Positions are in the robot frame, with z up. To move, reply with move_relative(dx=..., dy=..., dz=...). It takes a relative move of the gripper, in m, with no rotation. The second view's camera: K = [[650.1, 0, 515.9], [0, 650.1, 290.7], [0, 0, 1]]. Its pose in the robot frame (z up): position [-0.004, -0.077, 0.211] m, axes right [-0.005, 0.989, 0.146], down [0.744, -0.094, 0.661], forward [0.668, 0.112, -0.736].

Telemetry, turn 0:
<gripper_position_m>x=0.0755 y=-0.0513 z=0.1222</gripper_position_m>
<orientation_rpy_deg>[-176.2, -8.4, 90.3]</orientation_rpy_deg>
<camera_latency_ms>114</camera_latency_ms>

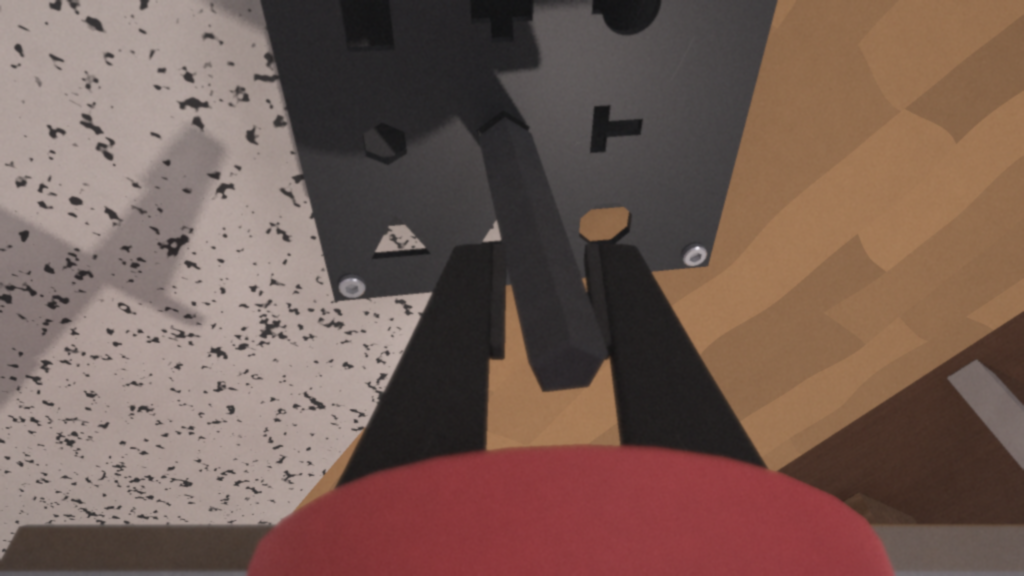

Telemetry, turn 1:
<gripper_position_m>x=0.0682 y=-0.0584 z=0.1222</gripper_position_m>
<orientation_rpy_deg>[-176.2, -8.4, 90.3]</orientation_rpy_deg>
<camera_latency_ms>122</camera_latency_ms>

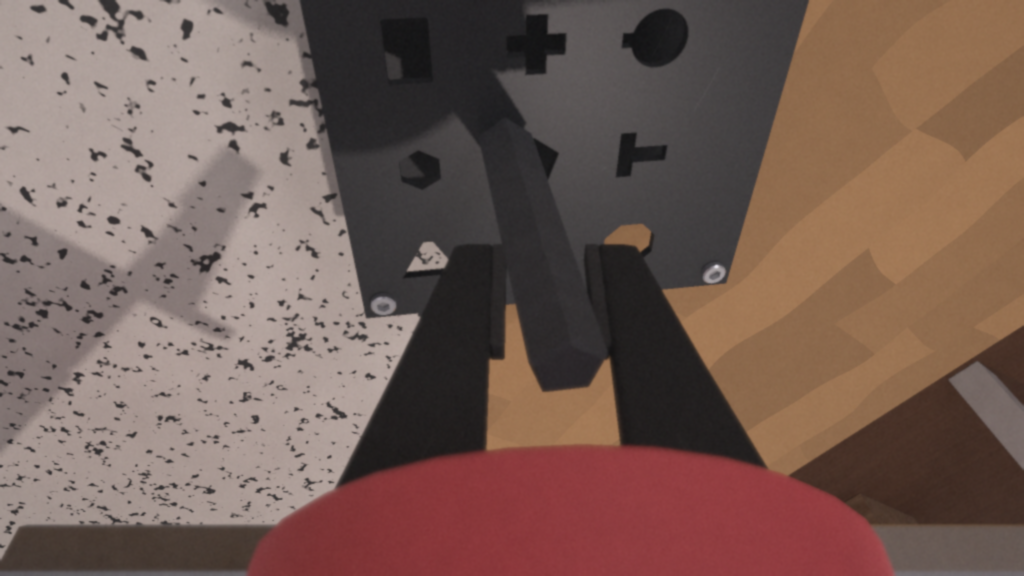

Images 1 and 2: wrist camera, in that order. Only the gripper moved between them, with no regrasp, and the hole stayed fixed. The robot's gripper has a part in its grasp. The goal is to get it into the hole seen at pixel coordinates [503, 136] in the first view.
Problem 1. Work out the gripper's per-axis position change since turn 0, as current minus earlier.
x=-0.0073 y=-0.0071 z=0.0000
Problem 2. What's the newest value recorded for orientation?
[-176.2, -8.4, 90.3]
